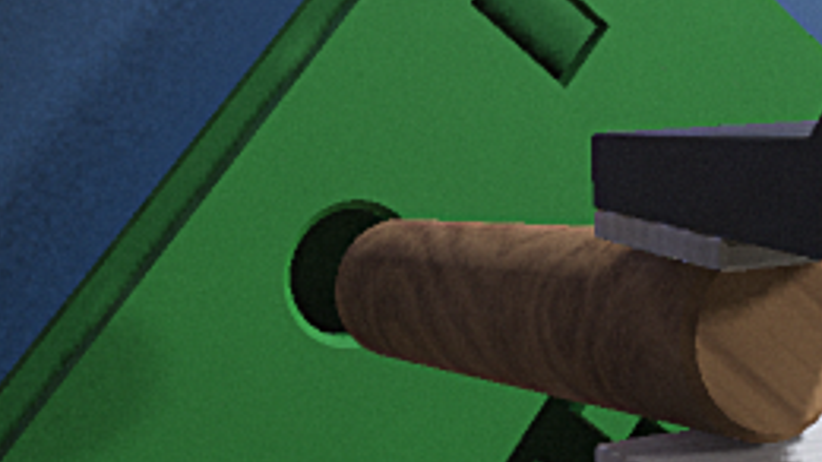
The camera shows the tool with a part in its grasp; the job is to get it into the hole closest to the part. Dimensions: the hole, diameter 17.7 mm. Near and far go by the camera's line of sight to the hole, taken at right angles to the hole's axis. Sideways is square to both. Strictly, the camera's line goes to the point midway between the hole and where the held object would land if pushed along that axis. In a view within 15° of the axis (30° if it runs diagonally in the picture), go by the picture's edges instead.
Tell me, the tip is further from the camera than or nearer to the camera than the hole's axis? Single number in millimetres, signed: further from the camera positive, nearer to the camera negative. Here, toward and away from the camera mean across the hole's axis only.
-4
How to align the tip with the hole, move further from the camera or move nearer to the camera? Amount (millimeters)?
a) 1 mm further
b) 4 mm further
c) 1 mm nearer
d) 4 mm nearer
b
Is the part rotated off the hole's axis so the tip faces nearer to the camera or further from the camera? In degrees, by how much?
Further, 1 degree
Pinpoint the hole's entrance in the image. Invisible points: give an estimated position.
[354, 273]
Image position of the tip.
[397, 287]
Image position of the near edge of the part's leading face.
[343, 270]
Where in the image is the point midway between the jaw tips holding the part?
[707, 325]
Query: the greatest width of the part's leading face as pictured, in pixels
123 px
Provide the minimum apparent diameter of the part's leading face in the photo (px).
111 px
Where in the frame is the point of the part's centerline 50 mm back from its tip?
[585, 312]
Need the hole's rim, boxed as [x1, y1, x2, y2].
[292, 208, 414, 338]
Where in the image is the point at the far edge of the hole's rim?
[410, 291]
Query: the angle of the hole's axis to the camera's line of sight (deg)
21 degrees
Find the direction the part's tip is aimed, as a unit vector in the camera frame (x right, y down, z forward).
[-0.48, 0.13, 0.87]
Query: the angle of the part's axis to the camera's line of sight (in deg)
22 degrees
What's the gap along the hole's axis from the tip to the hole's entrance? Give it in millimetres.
25 mm
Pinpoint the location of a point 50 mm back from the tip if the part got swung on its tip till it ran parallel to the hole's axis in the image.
[587, 347]
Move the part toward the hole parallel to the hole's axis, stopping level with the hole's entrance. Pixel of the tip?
[330, 266]
